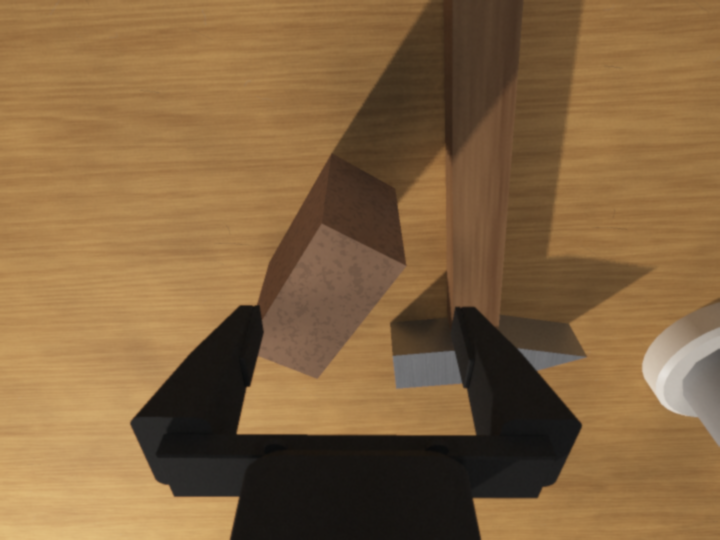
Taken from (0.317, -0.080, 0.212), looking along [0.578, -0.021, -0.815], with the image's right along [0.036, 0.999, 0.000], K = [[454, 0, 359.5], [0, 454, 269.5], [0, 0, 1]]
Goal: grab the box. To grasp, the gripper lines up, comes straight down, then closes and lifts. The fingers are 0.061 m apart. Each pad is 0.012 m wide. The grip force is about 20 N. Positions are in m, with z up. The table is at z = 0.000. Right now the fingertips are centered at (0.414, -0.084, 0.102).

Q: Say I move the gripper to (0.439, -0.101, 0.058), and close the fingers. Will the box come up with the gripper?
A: Yes

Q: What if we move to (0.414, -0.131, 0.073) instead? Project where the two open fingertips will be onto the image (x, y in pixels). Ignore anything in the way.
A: (150, 270) and (313, 271)

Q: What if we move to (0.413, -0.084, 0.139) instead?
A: (235, 411) and (477, 413)

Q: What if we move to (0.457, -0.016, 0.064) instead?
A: (447, 330) and (585, 331)

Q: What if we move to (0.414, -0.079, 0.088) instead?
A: (284, 291) and (461, 292)
